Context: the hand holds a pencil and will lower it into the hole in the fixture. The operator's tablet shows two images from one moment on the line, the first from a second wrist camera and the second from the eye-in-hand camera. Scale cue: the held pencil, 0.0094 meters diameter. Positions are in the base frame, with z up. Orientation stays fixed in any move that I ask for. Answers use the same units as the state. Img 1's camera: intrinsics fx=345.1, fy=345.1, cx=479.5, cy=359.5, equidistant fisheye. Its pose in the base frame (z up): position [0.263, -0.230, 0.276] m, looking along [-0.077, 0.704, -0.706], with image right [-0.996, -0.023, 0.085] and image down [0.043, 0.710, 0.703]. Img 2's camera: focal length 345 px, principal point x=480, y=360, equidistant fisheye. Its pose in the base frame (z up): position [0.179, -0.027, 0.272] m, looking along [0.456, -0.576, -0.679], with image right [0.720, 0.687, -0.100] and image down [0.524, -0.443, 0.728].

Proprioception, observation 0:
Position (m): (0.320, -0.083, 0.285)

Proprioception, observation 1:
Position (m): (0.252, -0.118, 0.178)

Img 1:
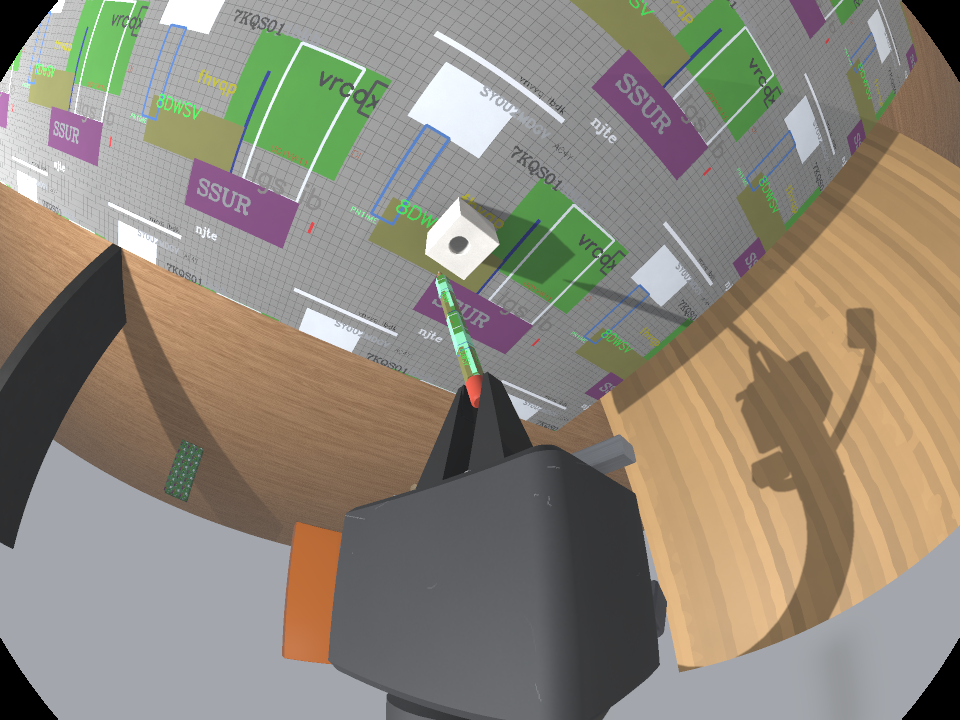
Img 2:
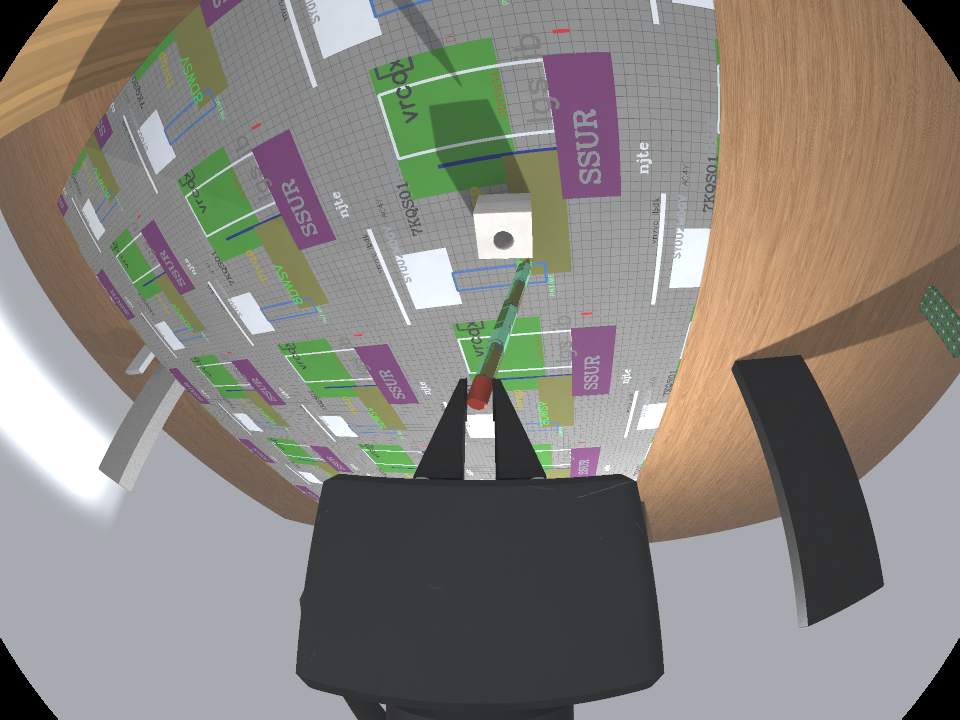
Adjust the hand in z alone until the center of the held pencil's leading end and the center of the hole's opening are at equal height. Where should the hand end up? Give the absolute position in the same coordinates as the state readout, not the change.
(0.252, -0.118, 0.158)
